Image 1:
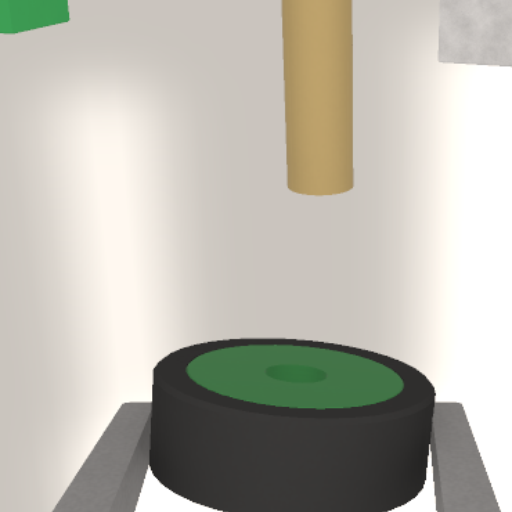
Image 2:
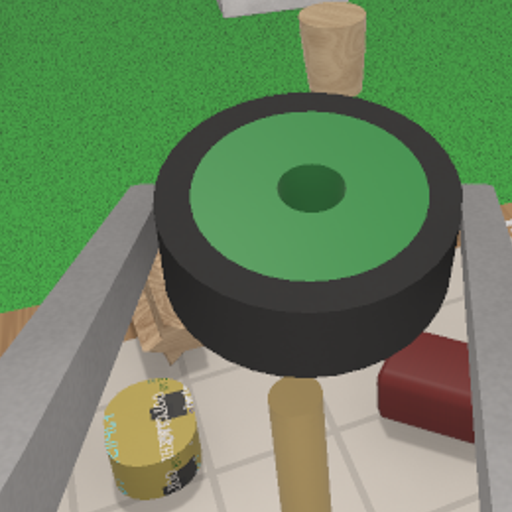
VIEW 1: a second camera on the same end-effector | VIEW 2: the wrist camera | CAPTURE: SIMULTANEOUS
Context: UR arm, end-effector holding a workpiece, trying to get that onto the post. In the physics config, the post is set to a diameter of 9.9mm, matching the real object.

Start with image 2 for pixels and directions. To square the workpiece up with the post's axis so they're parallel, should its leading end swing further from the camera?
No
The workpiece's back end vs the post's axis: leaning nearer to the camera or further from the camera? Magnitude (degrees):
11° nearer
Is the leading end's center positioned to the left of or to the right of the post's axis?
Right
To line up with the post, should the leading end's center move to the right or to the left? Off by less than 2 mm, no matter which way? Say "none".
Left
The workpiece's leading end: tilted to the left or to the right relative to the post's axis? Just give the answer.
Left
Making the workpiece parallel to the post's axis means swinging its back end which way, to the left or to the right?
Left
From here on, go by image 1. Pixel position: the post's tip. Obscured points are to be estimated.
[320, 185]
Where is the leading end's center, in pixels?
[296, 373]
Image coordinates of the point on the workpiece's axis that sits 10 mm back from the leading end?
[291, 430]
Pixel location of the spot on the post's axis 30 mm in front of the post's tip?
[323, 364]
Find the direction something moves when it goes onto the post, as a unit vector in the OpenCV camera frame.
[0.00, -0.91, -0.42]
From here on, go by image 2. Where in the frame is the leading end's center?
[310, 256]
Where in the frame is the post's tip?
[295, 395]
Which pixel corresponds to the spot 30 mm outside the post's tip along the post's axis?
[282, 265]
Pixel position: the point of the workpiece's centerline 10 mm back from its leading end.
[311, 214]
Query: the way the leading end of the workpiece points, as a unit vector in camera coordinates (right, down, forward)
[-0.09, 0.76, 0.64]
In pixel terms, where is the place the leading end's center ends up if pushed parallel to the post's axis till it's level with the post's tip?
[320, 394]
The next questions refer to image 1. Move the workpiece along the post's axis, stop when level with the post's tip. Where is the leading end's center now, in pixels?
[290, 185]
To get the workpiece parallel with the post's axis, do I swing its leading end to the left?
Yes
